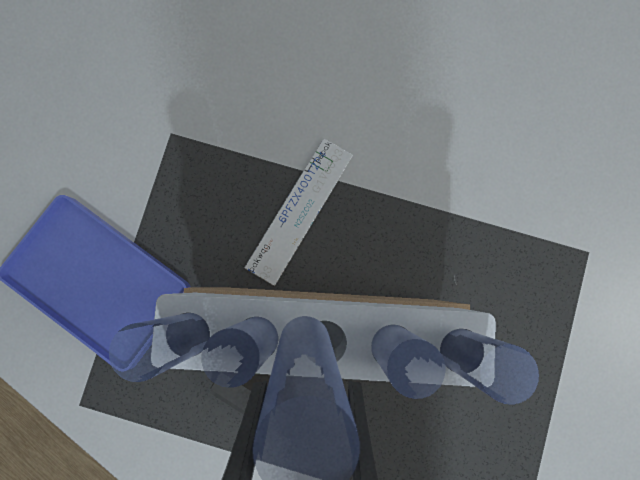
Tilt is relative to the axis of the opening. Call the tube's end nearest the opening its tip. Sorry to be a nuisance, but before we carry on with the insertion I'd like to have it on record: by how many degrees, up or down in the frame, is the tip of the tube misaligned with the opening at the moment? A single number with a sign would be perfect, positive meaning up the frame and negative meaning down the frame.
+5°
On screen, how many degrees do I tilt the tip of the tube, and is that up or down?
5°, down
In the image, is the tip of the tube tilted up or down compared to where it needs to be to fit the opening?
up
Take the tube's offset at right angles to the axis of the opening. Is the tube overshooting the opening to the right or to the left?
left
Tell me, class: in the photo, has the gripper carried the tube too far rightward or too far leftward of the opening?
It has carried it too far leftward.
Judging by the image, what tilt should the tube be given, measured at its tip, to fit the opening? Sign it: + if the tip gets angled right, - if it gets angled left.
4°
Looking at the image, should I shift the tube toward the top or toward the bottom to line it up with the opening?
Shift it toward the bottom of the image.
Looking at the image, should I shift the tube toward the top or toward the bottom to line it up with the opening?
Shift it toward the bottom of the image.
